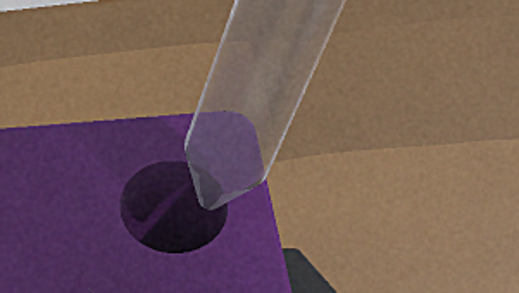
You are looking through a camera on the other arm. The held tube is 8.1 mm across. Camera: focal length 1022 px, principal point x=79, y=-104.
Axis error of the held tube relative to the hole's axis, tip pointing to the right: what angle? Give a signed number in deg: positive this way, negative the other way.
-13

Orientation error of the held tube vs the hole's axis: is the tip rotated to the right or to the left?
left

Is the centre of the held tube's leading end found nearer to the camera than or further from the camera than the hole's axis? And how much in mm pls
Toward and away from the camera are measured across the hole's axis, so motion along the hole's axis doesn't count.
0.3 mm nearer

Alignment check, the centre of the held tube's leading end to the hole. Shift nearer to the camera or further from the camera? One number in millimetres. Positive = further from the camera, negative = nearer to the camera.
0.3

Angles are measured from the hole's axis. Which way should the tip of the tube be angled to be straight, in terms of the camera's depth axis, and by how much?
Away from the camera, 2°

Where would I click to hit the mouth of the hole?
x=173, y=205

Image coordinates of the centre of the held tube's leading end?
x=208, y=200

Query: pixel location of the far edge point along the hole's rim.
x=174, y=160

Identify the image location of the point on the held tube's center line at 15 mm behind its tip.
x=249, y=99

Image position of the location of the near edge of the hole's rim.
x=172, y=253

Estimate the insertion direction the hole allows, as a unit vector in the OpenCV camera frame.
[0.07, 0.78, 0.62]

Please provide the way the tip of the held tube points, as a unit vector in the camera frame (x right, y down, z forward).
[-0.16, 0.78, 0.61]

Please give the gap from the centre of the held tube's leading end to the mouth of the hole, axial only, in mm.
1.3

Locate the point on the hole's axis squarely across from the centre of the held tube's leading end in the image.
x=173, y=197

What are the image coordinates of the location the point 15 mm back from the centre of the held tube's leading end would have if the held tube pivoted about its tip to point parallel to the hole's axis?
x=210, y=100

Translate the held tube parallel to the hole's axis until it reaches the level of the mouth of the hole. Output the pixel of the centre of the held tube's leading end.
x=208, y=208
